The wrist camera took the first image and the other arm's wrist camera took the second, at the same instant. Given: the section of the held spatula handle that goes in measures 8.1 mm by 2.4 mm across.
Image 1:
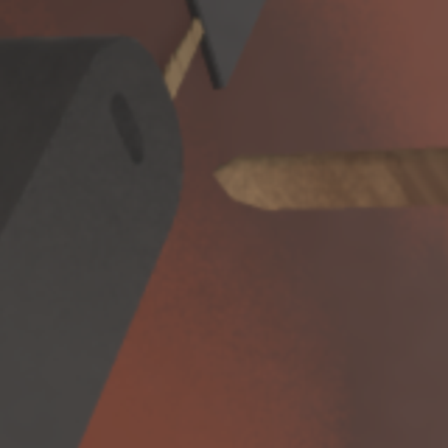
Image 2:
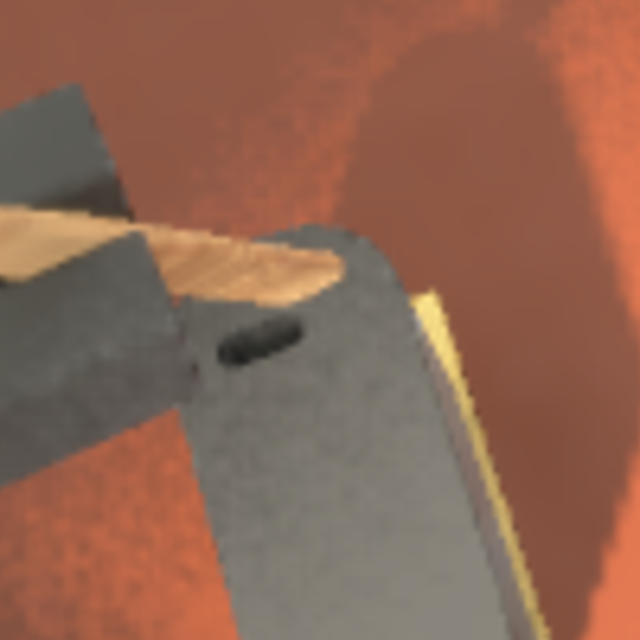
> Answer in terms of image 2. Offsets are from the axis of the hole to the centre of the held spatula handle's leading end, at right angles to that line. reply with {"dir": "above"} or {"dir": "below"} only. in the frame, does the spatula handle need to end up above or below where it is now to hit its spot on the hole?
{"dir": "below"}

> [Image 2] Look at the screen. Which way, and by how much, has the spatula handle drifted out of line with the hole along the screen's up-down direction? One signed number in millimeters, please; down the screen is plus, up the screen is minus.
-3 mm

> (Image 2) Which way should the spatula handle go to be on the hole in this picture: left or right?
left

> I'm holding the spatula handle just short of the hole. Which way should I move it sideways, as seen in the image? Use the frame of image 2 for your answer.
Left.

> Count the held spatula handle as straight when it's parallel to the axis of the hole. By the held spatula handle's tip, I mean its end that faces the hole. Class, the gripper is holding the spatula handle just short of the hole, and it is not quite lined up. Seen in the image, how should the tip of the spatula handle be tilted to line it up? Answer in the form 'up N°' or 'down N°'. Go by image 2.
down 17°

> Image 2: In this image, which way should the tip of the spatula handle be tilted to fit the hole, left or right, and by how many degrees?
Left, 7 degrees
